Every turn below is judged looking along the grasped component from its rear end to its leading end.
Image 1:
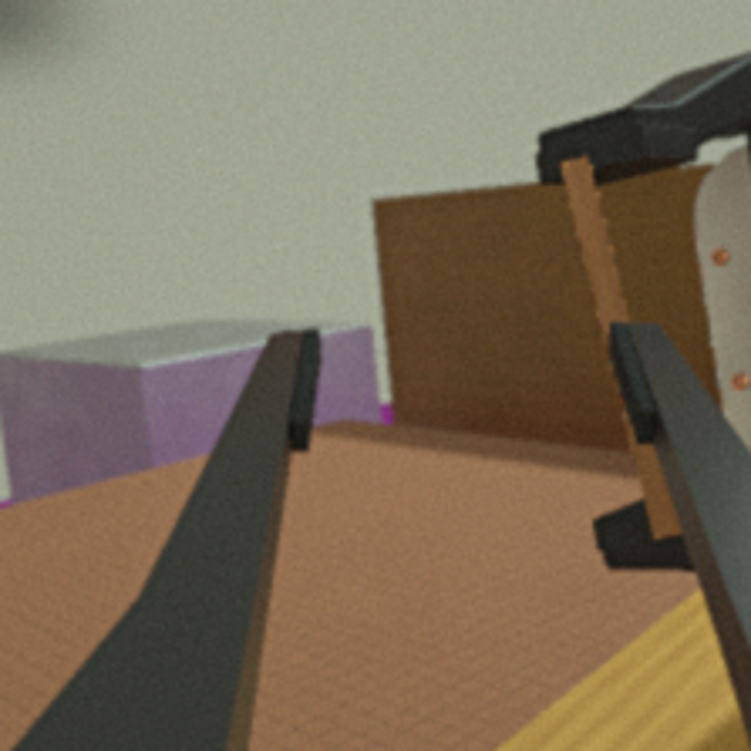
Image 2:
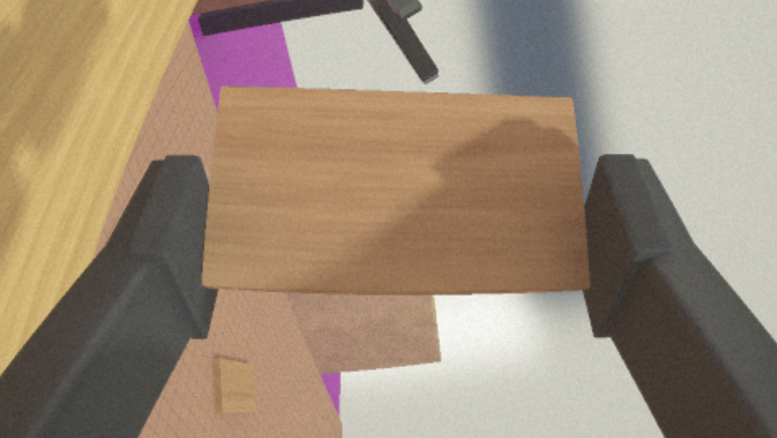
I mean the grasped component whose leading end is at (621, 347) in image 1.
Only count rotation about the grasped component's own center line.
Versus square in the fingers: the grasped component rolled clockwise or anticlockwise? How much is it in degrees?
Clockwise, 5 deg
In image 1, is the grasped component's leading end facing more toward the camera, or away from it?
Toward
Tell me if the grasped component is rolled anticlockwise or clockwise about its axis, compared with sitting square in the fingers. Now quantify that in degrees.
Clockwise, 5 deg
